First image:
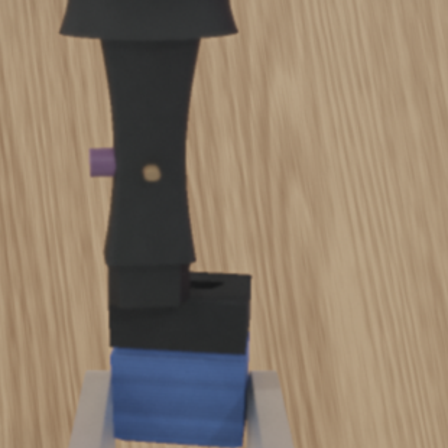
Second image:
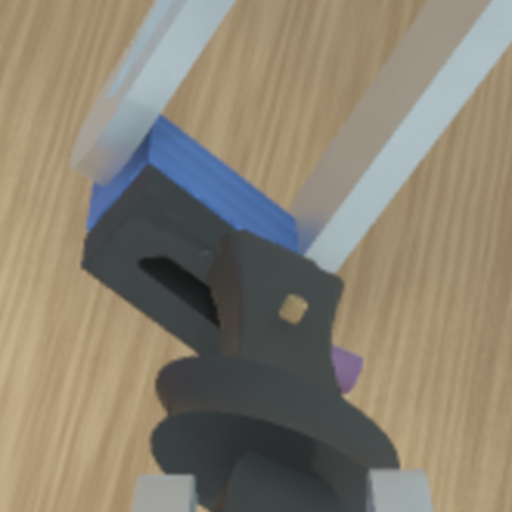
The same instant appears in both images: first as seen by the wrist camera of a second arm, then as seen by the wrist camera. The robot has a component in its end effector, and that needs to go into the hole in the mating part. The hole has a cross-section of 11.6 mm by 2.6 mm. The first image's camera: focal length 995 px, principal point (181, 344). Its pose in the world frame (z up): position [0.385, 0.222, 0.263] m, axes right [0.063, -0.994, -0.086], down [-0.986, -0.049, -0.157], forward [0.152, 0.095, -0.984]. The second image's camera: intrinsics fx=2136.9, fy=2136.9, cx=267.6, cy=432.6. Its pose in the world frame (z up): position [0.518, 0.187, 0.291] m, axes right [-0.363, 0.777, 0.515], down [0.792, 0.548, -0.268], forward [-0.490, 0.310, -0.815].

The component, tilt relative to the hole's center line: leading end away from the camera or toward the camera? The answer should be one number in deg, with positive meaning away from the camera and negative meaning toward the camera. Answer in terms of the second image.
1
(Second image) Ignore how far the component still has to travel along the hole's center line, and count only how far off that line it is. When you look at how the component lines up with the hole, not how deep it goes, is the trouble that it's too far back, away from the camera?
No
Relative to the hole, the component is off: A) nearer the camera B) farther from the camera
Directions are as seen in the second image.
A
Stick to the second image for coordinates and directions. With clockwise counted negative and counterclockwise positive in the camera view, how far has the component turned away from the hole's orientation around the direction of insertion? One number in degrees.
+14°
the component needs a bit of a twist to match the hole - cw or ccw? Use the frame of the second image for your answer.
cw
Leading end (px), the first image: (149, 304)
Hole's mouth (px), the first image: (181, 283)
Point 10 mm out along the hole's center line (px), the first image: (181, 214)
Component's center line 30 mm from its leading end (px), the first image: (149, 71)
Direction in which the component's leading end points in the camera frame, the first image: [-0.01, 0.88, 0.47]
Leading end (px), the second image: (275, 252)
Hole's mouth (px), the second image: (192, 291)
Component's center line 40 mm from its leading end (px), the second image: (279, 461)
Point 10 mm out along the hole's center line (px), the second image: (191, 338)
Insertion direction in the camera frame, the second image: [-0.02, -0.47, 0.88]
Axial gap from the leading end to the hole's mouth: 0.5 mm
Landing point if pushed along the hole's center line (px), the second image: (274, 249)
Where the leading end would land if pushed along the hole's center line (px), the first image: (149, 308)
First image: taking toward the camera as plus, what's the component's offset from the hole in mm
+7.5 mm
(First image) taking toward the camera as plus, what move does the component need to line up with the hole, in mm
-7.5 mm
